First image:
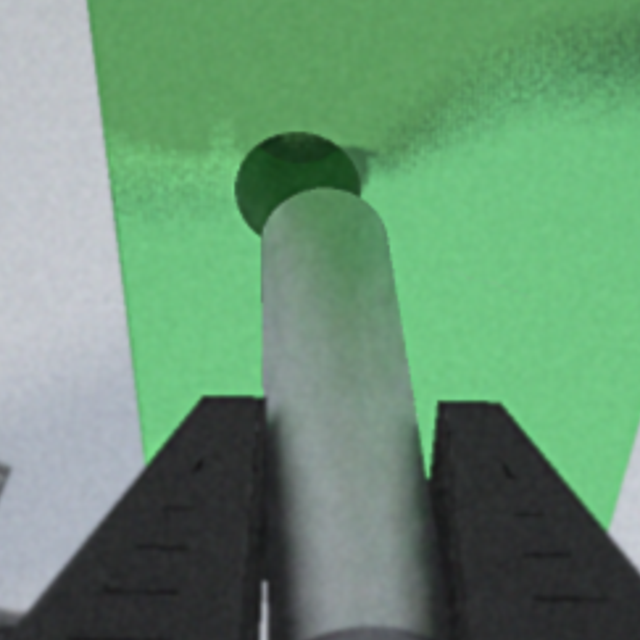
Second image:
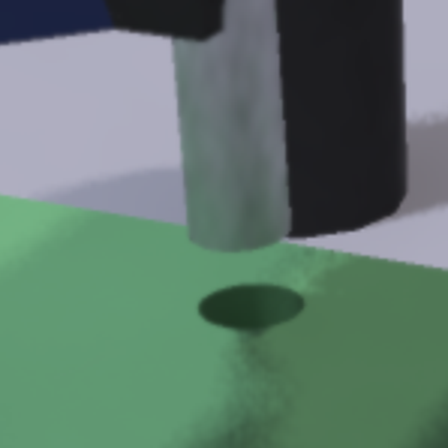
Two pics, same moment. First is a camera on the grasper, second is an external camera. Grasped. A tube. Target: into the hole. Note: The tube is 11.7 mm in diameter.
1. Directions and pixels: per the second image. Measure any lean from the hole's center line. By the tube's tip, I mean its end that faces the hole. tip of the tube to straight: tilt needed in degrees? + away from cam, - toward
-1.5°

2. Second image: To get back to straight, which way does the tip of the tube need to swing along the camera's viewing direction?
Toward the camera

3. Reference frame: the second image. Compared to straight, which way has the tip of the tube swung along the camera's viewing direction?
Away from the camera

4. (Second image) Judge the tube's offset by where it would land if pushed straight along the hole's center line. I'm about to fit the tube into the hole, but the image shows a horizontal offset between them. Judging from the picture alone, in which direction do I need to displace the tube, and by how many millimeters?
Right, 1 mm.

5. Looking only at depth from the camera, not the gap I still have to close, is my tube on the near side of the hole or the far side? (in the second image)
It's on the near side.

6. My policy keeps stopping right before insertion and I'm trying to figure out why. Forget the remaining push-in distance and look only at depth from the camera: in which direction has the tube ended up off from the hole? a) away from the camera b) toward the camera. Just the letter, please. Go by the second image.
b
